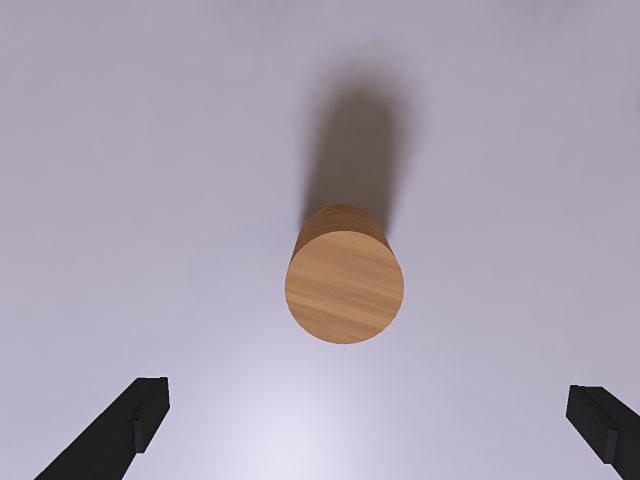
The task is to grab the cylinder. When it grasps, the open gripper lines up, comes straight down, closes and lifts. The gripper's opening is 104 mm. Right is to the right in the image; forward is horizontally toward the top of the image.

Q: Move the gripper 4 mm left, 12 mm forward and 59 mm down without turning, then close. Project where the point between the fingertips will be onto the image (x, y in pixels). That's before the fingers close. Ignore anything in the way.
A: [346, 280]

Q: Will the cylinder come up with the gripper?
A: No

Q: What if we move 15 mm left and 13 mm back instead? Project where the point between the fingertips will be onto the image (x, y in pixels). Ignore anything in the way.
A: [310, 439]

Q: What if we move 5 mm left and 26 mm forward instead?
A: [349, 301]
